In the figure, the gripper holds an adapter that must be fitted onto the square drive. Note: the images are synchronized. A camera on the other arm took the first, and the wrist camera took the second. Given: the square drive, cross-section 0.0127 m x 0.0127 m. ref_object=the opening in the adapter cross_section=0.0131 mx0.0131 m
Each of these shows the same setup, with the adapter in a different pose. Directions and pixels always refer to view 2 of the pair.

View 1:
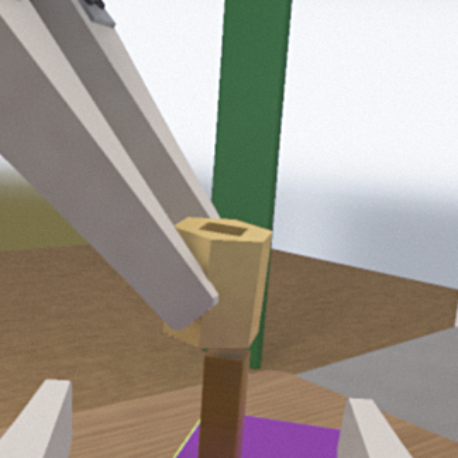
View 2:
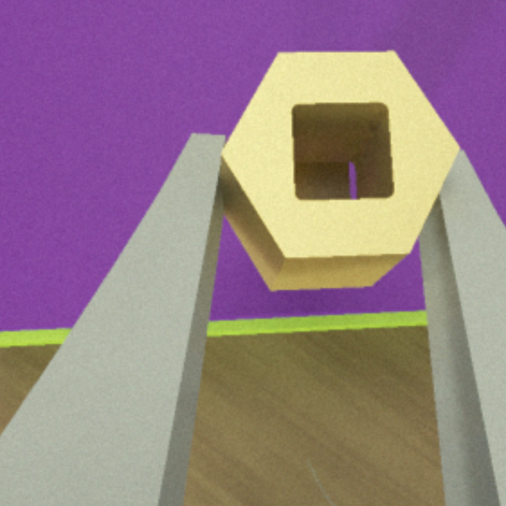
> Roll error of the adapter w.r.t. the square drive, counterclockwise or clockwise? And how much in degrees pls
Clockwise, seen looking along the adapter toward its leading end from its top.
0°
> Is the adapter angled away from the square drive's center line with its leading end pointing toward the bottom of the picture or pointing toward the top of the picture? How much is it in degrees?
Down, 4°
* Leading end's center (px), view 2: [316, 202]
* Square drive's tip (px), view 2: [311, 173]
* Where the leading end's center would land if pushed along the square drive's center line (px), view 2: [315, 207]

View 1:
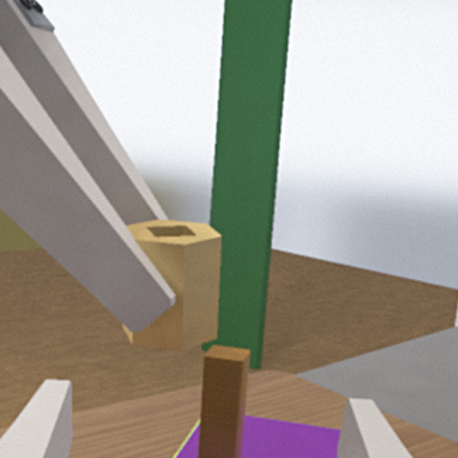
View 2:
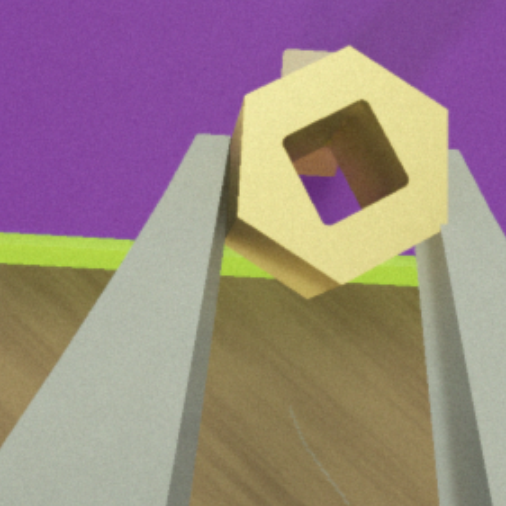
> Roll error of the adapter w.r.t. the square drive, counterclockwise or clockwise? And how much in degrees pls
Counterclockwise, 31°
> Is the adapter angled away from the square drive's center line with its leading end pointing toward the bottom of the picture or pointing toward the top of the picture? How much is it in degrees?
0°
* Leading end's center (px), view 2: [311, 198]
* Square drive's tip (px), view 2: [318, 86]
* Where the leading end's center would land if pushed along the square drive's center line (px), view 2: [310, 202]

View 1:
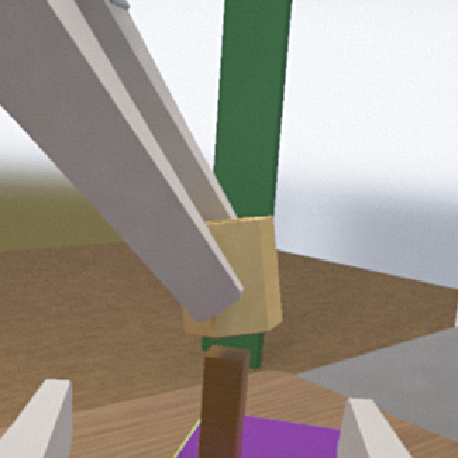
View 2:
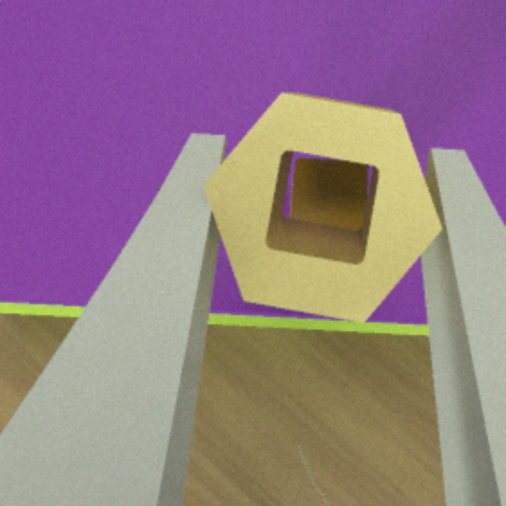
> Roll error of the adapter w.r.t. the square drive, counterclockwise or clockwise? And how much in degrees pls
Clockwise, 7°
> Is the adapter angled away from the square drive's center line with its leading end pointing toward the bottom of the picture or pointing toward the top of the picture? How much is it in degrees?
Up, 10°
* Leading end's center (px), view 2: [328, 184]
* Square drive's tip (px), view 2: [329, 196]
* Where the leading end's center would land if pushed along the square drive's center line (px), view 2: [326, 188]

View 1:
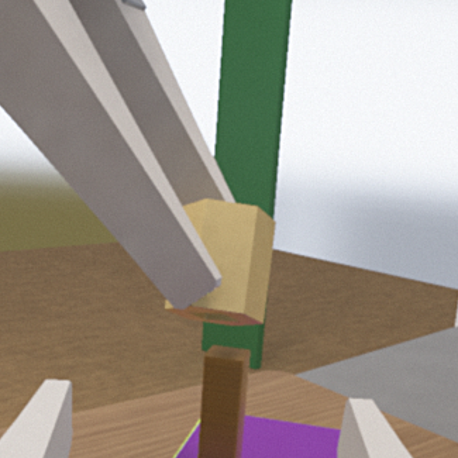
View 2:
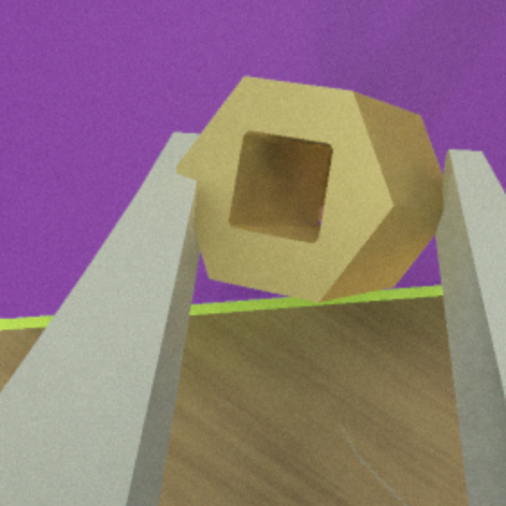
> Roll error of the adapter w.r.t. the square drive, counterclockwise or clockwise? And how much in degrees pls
Clockwise, 14°
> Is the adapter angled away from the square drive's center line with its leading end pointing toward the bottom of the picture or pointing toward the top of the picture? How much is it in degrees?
Up, 3°
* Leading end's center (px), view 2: [361, 192]
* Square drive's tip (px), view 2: [352, 167]
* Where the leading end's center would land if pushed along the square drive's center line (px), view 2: [355, 197]

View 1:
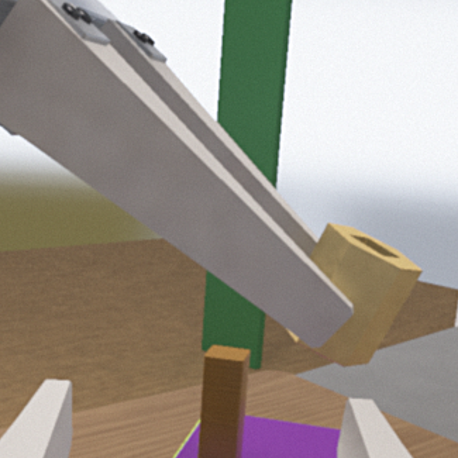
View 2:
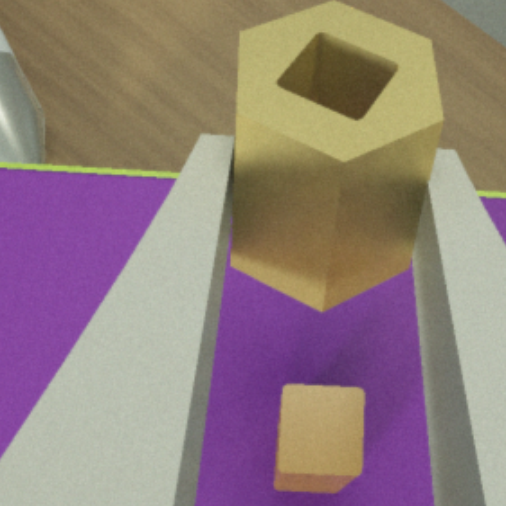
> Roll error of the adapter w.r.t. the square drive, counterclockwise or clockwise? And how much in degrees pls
Clockwise, 27°
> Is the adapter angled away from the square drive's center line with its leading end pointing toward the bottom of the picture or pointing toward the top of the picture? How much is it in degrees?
Down, 22°
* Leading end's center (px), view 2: [318, 227]
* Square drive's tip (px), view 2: [321, 429]
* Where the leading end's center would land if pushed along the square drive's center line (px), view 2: [316, 239]

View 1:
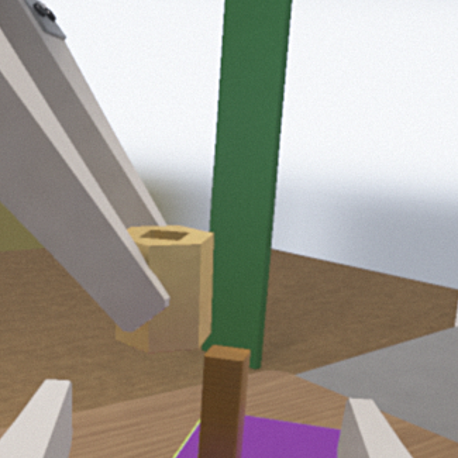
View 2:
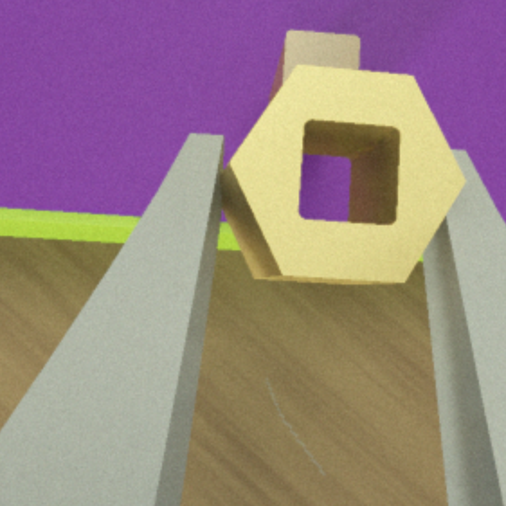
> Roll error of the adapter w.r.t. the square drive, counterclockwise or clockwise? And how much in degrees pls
0°
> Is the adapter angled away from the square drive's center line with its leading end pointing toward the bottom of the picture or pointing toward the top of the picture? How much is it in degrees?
Up, 1°
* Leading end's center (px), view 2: [309, 195]
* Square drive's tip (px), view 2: [321, 68]
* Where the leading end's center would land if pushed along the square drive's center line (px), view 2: [308, 196]
